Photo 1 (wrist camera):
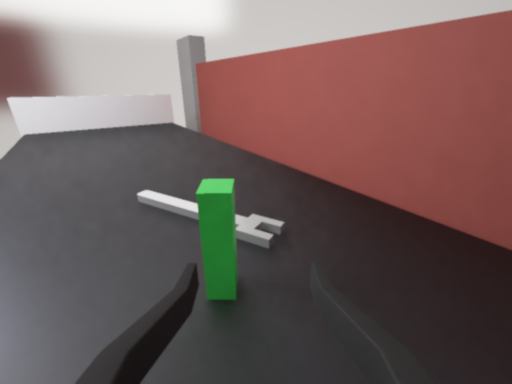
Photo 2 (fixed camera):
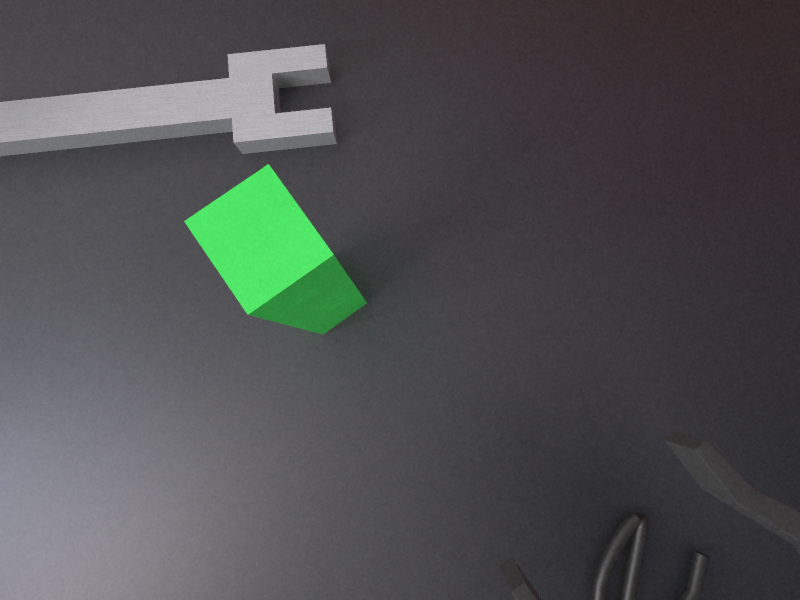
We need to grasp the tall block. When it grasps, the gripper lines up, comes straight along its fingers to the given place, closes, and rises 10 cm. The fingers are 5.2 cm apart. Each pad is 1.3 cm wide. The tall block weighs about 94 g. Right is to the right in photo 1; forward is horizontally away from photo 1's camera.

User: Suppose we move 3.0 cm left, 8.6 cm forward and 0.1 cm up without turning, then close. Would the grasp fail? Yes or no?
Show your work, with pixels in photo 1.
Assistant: Open fingertips: [182, 196] and [249, 195]
Their height above the table: 11.6 cm
Way in: clear.
Between the pads: nothing. They close 0.7 cm short of it.
Answer: Yes

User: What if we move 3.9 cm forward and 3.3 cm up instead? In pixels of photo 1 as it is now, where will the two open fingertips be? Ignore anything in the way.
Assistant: [207, 178] and [301, 177]

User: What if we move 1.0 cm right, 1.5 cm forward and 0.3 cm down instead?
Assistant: [224, 258] and [324, 257]

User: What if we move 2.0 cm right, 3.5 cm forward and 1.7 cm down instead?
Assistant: [245, 256] and [329, 255]

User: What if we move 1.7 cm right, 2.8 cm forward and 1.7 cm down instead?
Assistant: [239, 263] and [327, 262]

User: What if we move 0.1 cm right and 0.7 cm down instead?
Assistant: [202, 285] and [312, 284]

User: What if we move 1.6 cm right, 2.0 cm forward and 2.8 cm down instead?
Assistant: [237, 288] and [327, 287]

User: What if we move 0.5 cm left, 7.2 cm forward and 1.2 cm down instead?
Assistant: [212, 220] and [282, 219]
